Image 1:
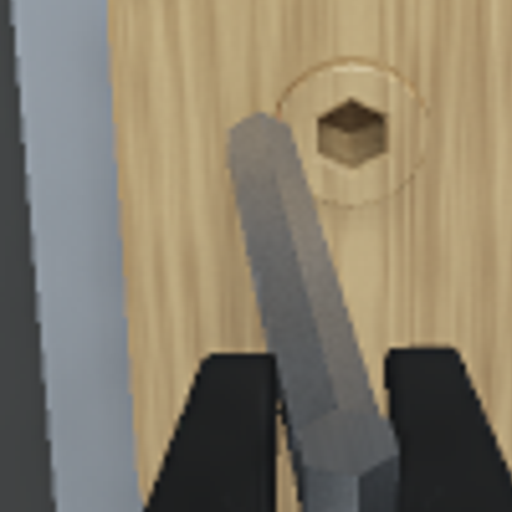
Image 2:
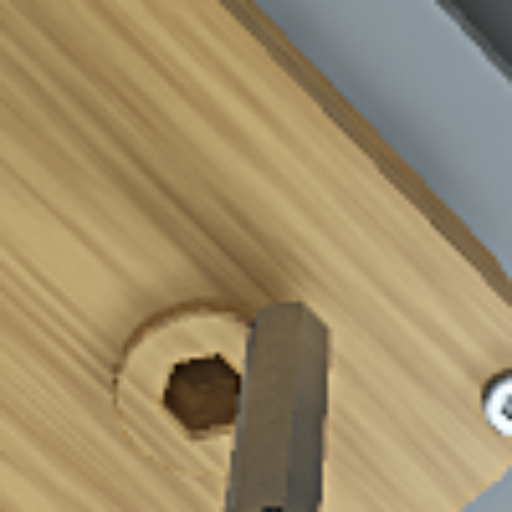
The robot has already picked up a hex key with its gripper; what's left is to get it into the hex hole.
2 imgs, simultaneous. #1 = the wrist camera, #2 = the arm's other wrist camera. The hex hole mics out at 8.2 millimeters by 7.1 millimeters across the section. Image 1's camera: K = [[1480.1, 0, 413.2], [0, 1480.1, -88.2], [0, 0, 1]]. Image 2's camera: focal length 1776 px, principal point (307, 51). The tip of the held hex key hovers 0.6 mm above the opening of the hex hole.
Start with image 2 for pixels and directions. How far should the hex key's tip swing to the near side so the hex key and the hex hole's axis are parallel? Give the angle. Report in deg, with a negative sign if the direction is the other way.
-6

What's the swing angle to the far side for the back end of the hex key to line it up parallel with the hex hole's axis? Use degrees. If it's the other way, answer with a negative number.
-6

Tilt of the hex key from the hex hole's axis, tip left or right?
Right

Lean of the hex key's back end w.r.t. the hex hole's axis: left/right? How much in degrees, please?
6° left

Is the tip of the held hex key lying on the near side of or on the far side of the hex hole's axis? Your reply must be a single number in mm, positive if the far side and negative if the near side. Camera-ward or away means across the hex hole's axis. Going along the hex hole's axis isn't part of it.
-5.9

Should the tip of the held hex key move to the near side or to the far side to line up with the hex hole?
Far side
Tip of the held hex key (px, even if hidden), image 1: (258, 142)
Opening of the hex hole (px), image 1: (351, 138)
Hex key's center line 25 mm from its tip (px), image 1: (290, 266)
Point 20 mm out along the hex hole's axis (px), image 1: (357, 236)
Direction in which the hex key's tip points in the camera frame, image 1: [-0.21, -0.29, 0.93]
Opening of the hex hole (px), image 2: (205, 396)
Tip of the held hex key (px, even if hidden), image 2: (289, 332)
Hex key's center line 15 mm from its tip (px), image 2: (279, 435)
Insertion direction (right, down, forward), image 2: [-0.06, -0.30, 0.95]
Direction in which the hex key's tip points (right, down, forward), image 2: [0.04, -0.40, 0.92]
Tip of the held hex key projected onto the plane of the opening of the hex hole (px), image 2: (288, 329)
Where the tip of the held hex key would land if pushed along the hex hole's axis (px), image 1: (258, 139)
